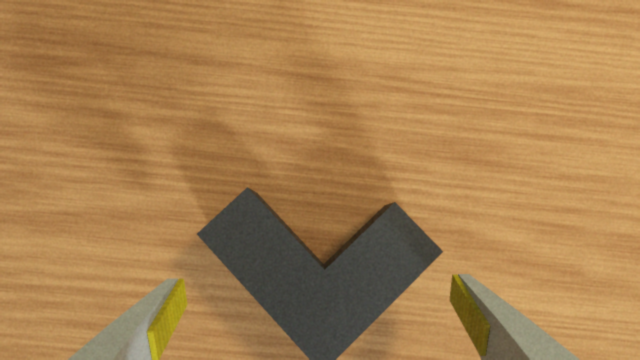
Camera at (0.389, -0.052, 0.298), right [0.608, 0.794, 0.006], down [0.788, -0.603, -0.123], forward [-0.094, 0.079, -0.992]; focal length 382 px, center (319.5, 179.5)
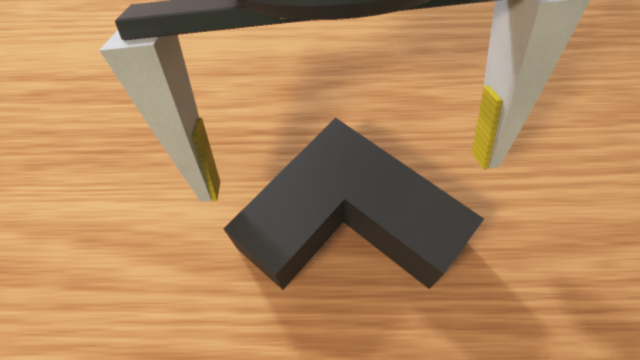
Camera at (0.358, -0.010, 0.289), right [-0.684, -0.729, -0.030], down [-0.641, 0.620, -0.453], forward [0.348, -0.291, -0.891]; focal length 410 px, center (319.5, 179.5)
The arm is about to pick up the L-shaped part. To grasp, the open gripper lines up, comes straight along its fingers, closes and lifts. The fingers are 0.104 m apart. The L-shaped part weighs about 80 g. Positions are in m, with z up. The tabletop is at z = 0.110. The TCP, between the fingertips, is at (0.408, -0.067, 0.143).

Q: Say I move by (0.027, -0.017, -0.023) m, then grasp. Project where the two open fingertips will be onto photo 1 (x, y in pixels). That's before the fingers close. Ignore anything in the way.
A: (207, 355) and (441, 351)

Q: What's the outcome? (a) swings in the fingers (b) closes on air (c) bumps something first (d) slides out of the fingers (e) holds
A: d

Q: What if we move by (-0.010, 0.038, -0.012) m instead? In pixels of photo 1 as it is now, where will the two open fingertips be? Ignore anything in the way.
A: (255, 213) and (494, 210)

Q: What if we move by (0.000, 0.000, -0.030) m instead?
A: (207, 280) and (428, 277)

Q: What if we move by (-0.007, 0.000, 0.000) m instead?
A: (175, 276) and (438, 272)

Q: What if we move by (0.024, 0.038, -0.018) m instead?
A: (302, 275) and (537, 272)

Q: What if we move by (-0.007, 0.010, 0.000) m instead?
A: (196, 260) and (458, 256)

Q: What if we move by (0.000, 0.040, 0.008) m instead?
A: (266, 228) and (537, 224)
